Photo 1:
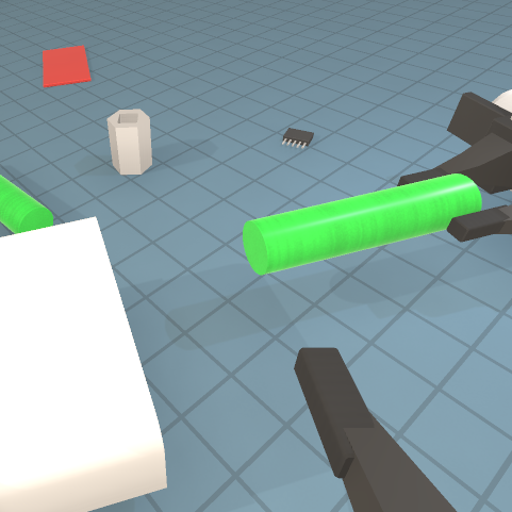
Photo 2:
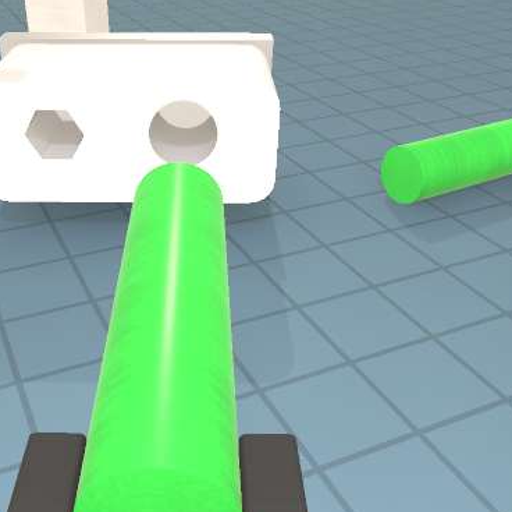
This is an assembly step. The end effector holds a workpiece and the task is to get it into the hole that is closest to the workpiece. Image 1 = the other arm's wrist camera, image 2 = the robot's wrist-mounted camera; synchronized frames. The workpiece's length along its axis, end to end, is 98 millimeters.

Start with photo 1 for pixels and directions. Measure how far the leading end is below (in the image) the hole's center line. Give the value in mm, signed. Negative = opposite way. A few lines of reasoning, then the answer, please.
Leading end at (254, 248), hole at (113, 290)
Gap along the axis ≈ 61.7 mm
Pushed straight in, it lands at (112, 281)
Its miss has a component of 8.4 px up in the image
Scale that way ≈ 2.46 px/mm
Offset = 8.4 / 2.46 = 3.4 mm
Answer: -3.4
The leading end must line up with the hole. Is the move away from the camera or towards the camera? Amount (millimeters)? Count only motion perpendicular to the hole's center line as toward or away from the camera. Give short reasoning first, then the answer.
Photo 1: leading end at (254, 248), hole at (113, 290)
Photo 2: leading end at (178, 204), hole at (183, 135)
Let g be the gap along the axis, d the offset away from photo 1's camera, and s the offset downward in photo 1
s ≈ -3.4 mm
In photo 1 it looks 61.8 mm out along the axis: 1.0 g - 0.06 d = 61.8
In photo 2 it looks 0.0 mm across the axis (right is positive): 0.72 d - 0.69 s = 0.0
Solving: g = 61.6 mm, d = -3.3 mm
Answer: 3.3 mm away
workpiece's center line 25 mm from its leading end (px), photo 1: (308, 235)
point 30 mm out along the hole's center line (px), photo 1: (183, 273)
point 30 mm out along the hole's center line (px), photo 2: (180, 171)
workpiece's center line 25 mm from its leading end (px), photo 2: (175, 253)
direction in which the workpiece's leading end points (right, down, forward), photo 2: [0.01, -0.55, 0.84]
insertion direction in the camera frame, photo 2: [0.01, -0.55, 0.84]
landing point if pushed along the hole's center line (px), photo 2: (183, 122)
